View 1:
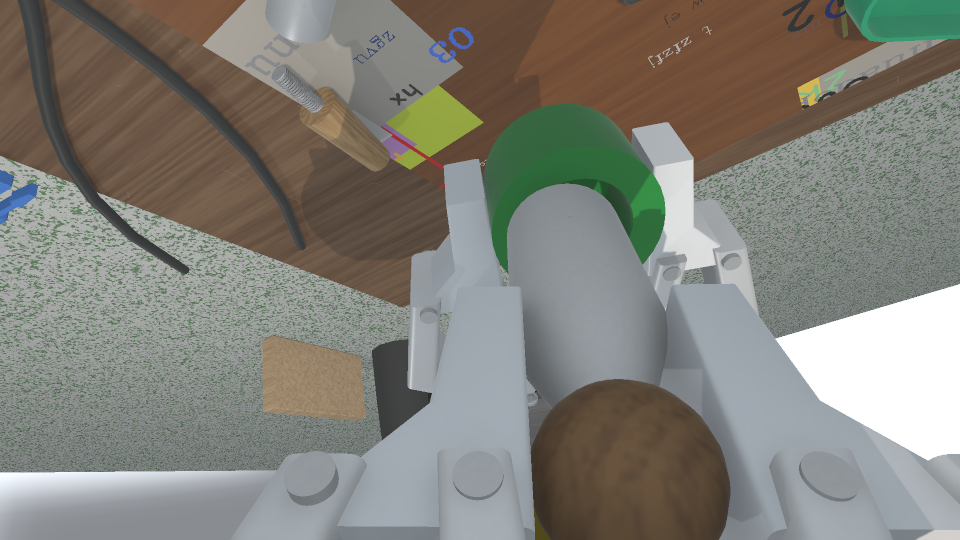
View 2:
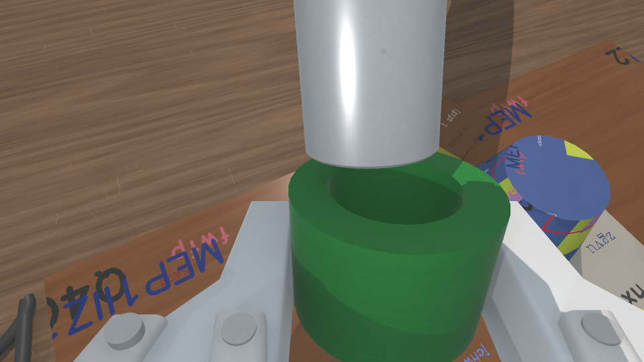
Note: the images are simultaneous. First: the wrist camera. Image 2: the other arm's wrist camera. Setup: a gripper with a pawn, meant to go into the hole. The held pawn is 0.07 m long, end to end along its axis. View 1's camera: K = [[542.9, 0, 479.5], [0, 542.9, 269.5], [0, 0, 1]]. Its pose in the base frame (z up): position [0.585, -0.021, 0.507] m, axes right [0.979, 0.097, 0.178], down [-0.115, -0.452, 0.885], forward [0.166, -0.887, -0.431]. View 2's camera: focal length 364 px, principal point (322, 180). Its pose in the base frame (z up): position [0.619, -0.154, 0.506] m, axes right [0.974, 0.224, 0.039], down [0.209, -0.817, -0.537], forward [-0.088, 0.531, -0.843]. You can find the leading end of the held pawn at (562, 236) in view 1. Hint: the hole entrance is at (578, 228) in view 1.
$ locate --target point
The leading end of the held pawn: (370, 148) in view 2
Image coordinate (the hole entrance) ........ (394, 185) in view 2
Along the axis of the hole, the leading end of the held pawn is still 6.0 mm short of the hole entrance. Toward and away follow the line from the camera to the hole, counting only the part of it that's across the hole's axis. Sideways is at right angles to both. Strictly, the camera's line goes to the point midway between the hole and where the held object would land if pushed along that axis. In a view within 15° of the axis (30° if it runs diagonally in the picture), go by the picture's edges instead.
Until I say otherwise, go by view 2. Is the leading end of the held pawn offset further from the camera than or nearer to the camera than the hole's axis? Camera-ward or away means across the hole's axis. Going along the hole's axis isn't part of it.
further

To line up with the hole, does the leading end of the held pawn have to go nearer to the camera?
yes

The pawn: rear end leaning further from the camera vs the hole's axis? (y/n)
yes

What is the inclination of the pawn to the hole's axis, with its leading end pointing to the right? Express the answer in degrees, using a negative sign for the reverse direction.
5

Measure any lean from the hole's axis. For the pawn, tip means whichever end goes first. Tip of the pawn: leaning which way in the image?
Right

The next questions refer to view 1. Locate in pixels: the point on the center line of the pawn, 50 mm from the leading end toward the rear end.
(607, 410)

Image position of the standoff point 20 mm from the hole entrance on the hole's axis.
(600, 284)

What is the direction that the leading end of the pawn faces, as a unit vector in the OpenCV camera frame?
[0.02, -0.48, 0.88]

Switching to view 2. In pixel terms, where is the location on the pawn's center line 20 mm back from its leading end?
(368, 24)

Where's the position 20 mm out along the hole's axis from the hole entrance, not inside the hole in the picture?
(406, 69)

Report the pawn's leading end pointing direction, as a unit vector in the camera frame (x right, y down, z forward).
[0.06, 0.93, 0.36]

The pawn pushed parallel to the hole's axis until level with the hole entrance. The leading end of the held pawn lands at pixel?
(368, 178)

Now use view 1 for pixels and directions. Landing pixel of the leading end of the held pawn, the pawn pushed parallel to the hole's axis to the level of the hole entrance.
(557, 221)
